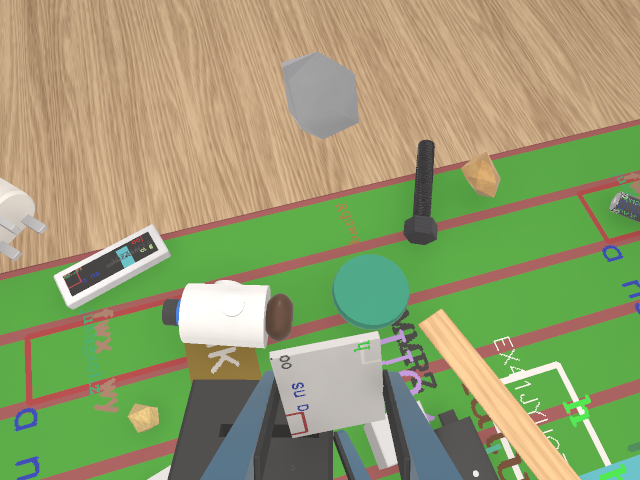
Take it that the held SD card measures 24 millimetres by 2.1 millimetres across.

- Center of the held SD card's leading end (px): (338, 425)
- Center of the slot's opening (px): (269, 430)
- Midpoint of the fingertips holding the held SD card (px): (331, 380)
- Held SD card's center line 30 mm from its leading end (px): (325, 350)
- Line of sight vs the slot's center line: 30.7 deg
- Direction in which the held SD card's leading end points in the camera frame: [0.12, 0.78, 0.62]
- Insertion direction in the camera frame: [0.01, 0.78, 0.63]
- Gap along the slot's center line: 1.4 mm
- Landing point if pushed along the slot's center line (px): (338, 428)
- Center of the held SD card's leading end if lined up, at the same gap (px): (268, 427)

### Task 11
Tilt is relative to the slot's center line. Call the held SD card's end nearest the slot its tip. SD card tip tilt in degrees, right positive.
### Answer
5.9

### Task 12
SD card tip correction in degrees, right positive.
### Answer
-5.9

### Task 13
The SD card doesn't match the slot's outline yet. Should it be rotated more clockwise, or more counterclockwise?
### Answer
It should be rotated more clockwise.

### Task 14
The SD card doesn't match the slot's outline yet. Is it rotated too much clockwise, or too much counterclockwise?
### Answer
It's rotated too much counterclockwise.

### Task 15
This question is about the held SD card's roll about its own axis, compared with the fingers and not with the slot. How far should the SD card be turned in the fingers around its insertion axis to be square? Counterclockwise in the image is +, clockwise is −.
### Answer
-9.4°

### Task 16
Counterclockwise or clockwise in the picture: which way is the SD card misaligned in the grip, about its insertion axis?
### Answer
counterclockwise
